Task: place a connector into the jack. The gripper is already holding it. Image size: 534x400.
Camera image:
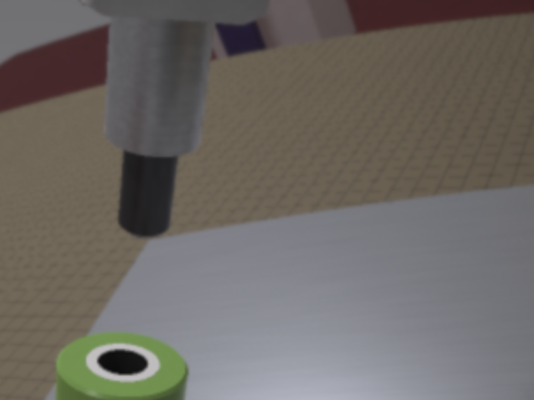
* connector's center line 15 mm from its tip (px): (155,98)
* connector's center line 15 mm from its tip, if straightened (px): (151,89)
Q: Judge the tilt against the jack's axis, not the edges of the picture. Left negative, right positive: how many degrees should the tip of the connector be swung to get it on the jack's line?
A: 2°
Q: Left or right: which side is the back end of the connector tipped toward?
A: Right
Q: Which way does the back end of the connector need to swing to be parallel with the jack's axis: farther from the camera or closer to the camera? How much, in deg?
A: 11 deg farther
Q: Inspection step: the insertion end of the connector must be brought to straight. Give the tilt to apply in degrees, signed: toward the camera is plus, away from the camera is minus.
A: 11°
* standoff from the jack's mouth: 16.4 mm
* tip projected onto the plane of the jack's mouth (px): (133,362)
